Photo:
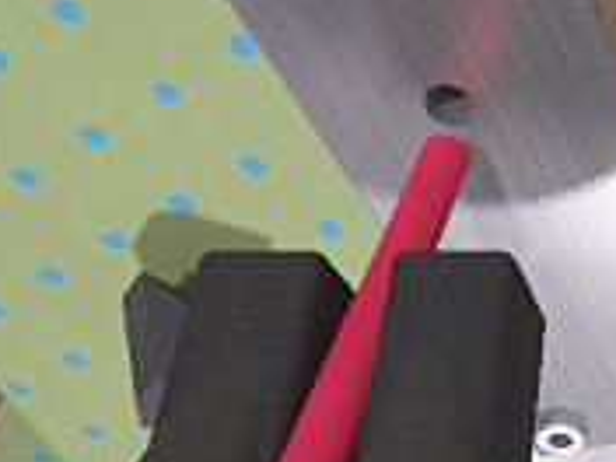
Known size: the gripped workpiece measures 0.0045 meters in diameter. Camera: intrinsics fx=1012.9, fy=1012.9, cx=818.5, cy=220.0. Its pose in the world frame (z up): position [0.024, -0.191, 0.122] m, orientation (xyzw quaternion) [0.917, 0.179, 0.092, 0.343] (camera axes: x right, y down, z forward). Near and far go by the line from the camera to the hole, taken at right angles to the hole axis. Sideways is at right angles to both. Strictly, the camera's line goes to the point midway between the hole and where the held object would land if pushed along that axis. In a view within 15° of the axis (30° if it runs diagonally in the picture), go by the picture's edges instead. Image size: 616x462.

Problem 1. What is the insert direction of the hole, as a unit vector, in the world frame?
[0.00, 0.00, -1.00]

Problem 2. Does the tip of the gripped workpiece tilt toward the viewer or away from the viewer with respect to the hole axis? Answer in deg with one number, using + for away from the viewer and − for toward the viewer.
-3

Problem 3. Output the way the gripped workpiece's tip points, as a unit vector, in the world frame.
[0.03, 0.04, -1.00]

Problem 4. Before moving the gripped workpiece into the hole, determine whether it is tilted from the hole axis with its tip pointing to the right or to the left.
Right

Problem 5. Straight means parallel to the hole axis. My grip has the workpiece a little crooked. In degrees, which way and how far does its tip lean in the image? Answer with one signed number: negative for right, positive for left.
-2°

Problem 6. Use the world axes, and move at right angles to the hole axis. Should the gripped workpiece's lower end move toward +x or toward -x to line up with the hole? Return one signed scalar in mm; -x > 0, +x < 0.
1.0

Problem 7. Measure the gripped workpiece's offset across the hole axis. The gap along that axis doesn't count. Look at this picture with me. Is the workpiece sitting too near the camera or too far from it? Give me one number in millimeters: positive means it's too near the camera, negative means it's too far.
-3.0 mm

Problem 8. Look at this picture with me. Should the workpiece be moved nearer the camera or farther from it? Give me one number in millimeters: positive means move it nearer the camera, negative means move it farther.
+3.0 mm

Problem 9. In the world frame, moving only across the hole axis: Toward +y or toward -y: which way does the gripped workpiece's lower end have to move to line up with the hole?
+y

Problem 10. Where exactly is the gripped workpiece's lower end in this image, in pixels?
x=447, y=153

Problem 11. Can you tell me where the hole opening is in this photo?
x=449, y=105

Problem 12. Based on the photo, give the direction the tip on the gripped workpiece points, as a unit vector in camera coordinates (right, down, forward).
[0.00, -0.68, 0.73]

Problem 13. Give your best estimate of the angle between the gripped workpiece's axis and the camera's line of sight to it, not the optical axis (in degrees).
43°

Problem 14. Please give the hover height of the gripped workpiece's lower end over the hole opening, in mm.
3.2 mm

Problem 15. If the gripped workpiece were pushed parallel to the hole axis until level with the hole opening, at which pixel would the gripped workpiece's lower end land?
x=454, y=133

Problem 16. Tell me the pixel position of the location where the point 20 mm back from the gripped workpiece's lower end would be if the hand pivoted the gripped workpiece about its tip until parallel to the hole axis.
x=390, y=306
